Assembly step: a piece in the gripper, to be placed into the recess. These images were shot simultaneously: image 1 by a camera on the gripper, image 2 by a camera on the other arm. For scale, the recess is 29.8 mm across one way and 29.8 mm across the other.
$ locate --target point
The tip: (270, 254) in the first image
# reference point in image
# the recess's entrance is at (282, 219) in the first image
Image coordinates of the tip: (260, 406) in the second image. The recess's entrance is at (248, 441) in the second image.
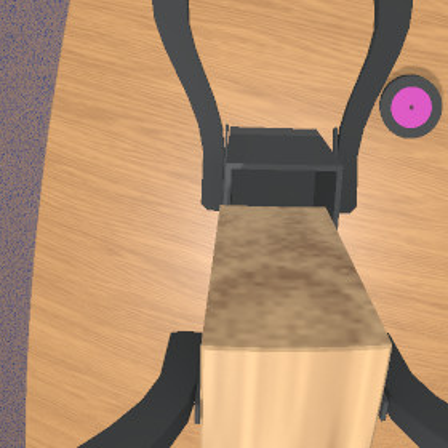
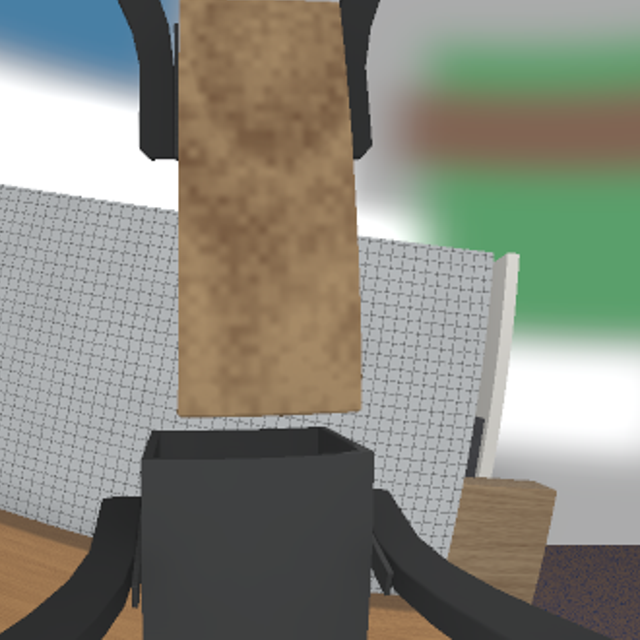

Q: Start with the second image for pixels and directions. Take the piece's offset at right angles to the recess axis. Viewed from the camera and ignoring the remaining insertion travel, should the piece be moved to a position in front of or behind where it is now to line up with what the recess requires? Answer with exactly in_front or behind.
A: in_front

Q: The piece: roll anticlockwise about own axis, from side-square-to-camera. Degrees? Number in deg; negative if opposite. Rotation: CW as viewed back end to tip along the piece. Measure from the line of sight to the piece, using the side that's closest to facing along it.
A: +7

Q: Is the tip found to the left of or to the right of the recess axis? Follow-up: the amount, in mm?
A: 2.1 mm right

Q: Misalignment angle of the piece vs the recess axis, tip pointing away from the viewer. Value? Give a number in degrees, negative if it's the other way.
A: +1
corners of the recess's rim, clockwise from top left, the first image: (231, 168), (337, 171), (328, 266), (228, 264)
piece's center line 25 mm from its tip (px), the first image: (275, 294)
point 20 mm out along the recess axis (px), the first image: (287, 247)
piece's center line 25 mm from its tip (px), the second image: (259, 268)
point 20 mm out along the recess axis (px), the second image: (247, 322)
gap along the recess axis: 5.1 mm
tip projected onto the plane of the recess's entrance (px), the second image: (260, 434)
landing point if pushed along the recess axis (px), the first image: (269, 247)
